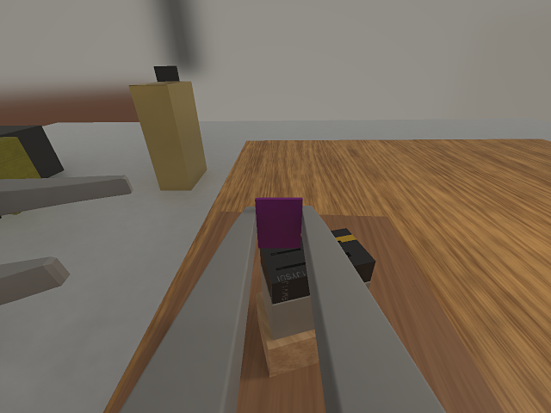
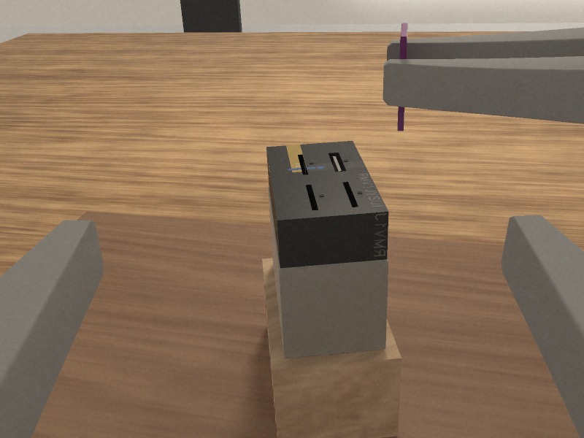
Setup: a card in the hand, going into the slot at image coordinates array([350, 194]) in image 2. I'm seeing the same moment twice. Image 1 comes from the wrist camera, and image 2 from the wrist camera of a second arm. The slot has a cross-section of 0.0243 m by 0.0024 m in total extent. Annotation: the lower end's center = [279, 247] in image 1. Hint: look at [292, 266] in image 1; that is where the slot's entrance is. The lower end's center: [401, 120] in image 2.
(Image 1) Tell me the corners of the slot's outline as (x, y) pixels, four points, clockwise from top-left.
[275, 268], [307, 261], [308, 263], [276, 270]

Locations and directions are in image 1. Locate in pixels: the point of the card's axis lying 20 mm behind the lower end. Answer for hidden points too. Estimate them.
[279, 218]

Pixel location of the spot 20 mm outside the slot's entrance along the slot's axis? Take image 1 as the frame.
[292, 244]

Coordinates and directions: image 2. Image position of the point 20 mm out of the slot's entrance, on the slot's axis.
[350, 147]

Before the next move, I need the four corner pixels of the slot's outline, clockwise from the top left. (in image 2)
[342, 182], [348, 181], [358, 206], [352, 207]

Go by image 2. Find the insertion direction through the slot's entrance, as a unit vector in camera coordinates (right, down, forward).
[0.04, 0.89, 0.46]

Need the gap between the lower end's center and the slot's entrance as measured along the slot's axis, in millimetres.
34.6

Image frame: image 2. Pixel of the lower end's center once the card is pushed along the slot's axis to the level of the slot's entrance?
[397, 205]

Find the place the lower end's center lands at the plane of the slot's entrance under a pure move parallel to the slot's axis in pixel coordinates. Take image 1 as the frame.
[279, 287]

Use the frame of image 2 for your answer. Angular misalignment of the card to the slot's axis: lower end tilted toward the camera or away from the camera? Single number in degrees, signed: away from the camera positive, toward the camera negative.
-0.1

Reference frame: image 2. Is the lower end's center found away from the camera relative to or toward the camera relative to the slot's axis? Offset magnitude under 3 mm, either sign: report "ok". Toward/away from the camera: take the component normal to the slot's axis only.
Toward

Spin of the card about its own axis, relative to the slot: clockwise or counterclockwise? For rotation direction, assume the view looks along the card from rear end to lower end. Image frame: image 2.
Clockwise

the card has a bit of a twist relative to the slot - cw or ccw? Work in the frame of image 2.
cw
